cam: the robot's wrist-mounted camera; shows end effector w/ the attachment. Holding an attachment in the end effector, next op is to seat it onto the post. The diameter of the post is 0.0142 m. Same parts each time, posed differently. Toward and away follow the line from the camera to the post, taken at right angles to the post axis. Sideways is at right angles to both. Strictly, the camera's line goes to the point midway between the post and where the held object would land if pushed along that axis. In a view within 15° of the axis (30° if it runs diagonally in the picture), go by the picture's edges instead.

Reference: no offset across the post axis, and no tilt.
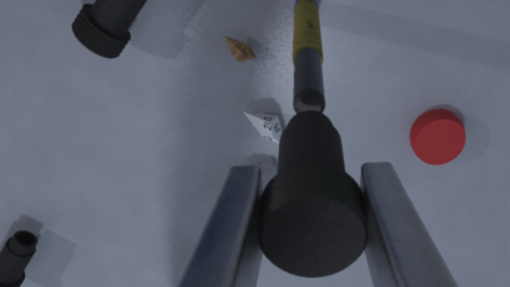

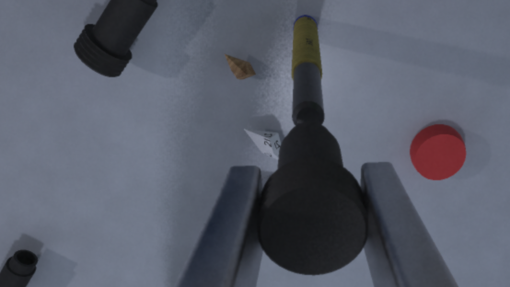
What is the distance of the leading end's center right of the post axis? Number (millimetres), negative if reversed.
0.1
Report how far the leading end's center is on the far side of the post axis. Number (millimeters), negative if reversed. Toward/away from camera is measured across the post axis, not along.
1.7
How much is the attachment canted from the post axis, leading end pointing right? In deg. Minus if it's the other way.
0

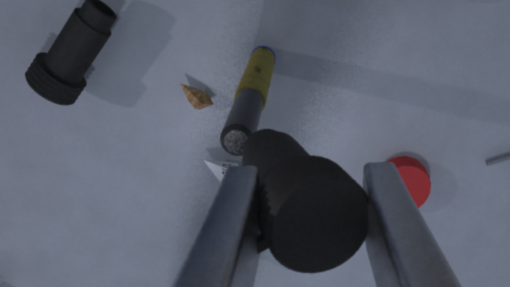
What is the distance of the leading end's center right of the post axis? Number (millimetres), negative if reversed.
12.2
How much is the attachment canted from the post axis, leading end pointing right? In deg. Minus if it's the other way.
-16

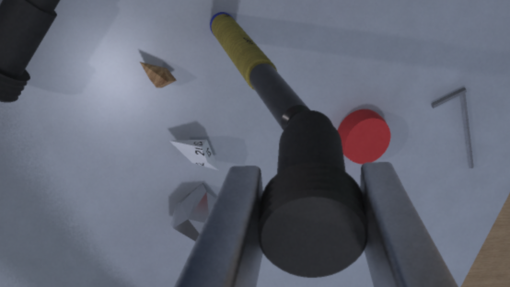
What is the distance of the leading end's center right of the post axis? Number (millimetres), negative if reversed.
0.1
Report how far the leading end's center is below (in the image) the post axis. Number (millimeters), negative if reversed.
-1.9
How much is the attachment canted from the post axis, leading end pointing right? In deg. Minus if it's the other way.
19

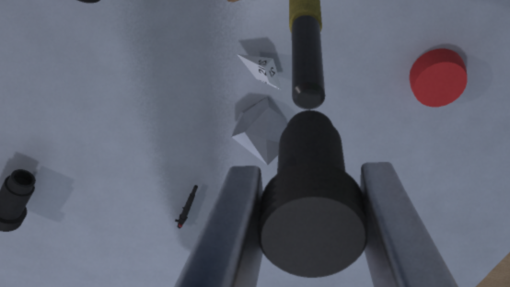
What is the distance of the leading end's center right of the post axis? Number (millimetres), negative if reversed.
0.0
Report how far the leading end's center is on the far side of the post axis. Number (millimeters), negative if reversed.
-1.7
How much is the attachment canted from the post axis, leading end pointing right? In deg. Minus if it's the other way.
0

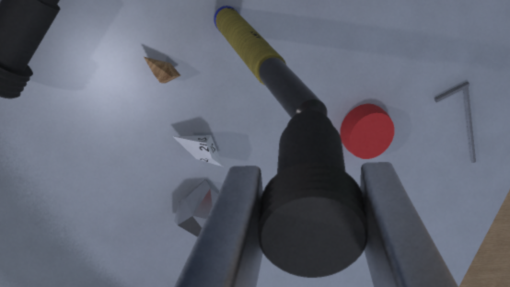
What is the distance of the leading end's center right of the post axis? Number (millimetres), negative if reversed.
-4.7
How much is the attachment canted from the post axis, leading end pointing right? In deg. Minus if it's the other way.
16

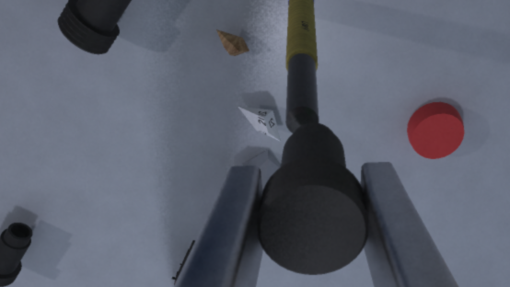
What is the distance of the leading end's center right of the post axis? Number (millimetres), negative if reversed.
4.4
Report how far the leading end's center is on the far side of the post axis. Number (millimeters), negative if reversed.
0.5
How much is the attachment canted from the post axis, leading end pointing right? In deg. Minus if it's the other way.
1

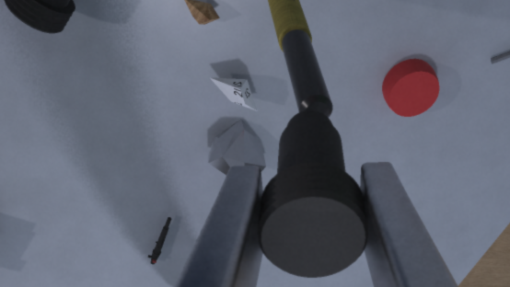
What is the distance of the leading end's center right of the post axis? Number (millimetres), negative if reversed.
-4.8
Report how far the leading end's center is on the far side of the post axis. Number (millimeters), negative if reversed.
-1.2
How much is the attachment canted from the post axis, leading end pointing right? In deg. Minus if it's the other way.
6
